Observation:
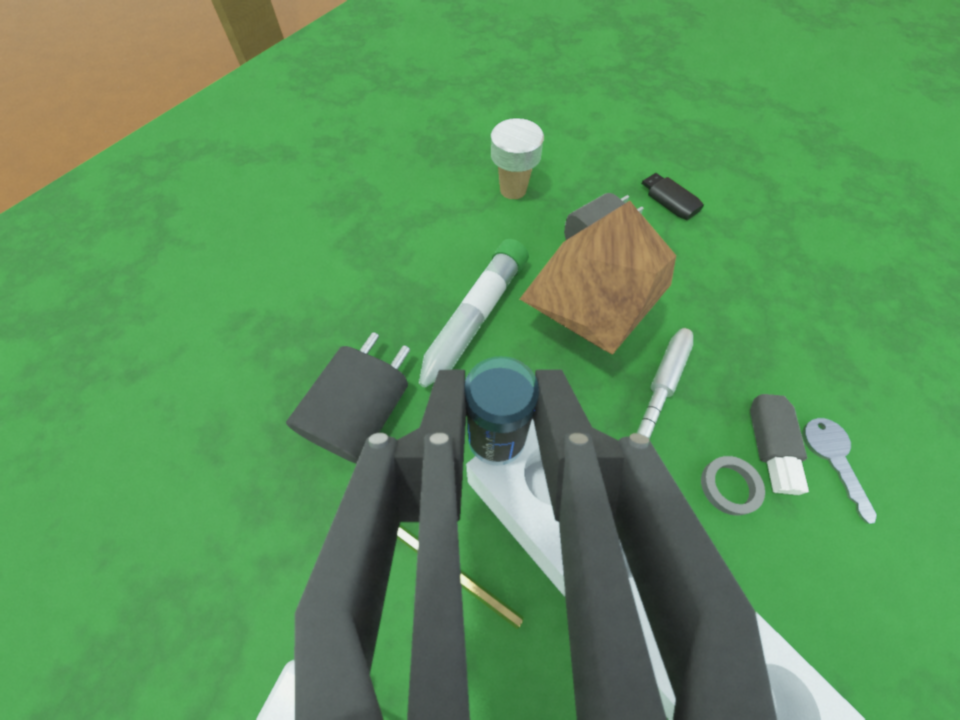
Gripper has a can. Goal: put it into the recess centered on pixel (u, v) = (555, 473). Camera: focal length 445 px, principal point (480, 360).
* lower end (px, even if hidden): (496, 438)
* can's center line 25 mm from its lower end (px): (498, 416)
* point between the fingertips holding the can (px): (499, 395)
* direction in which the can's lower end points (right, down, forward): [0.00, 0.48, 0.88]
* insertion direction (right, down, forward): [0.00, 0.48, 0.88]
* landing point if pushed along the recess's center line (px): (496, 439)
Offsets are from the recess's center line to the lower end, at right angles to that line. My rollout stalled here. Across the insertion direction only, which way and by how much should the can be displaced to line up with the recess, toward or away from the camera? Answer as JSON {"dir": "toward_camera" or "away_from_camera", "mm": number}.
{"dir": "toward_camera", "mm": 6.0}
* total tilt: 0°
